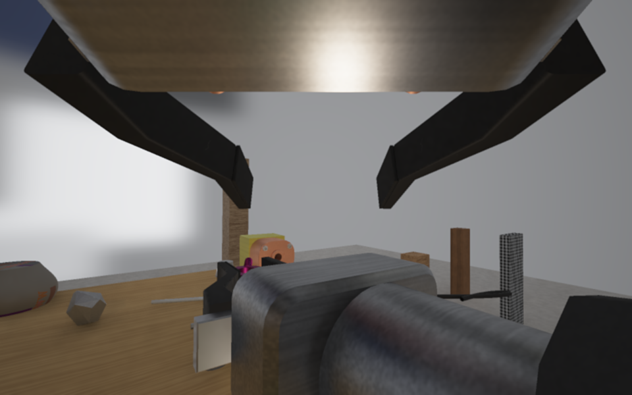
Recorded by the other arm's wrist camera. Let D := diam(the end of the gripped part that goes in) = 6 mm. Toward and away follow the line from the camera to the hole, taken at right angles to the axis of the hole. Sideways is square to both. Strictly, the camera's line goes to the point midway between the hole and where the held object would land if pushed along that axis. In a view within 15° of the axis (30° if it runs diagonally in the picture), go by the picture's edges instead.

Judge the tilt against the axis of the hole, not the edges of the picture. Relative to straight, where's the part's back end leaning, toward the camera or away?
It's leaning toward the camera.
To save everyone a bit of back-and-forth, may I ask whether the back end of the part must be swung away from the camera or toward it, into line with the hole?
Away
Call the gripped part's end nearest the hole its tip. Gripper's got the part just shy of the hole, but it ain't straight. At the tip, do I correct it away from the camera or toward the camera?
Toward
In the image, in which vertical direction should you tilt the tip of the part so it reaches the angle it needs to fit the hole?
Down
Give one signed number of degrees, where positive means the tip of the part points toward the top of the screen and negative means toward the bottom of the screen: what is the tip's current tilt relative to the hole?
11
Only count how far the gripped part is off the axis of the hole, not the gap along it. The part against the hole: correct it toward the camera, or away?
away
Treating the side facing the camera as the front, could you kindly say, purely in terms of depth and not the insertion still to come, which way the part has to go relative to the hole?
Toward the back
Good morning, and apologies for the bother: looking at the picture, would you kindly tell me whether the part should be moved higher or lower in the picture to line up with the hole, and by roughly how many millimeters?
Higher, by 12.1 mm
